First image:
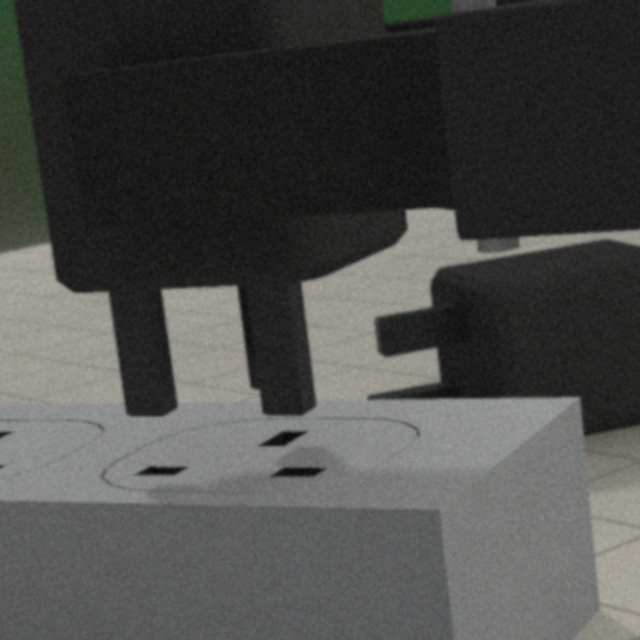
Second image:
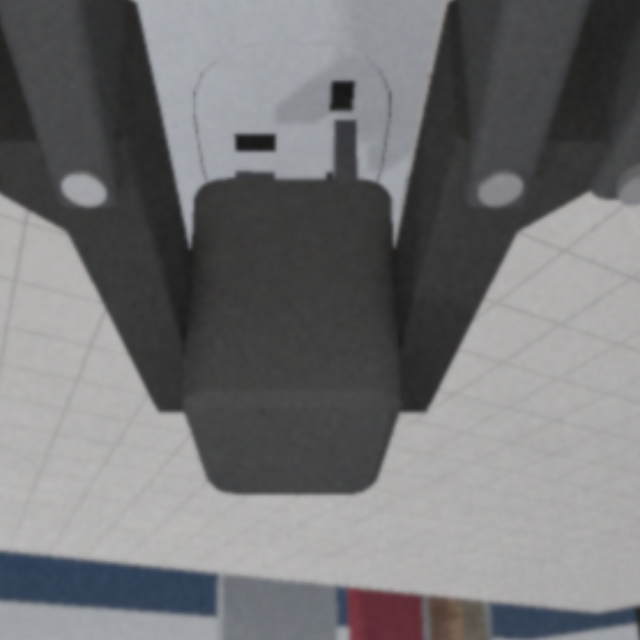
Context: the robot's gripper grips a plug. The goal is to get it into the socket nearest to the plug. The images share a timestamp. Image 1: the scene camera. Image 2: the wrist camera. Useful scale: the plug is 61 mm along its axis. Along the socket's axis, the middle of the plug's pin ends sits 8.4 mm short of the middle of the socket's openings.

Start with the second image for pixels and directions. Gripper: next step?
It's lined up and straight, so guide it straight in.
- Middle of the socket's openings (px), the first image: [259, 452]
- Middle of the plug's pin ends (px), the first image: [251, 396]
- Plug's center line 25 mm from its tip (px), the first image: [228, 224]
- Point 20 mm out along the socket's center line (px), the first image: [241, 317]
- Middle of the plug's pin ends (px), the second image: [293, 176]
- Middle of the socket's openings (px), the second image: [292, 143]
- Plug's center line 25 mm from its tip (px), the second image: [292, 283]
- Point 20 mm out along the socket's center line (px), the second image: [292, 224]
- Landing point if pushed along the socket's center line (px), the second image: [293, 143]
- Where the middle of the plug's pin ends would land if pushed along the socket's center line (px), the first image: [259, 453]
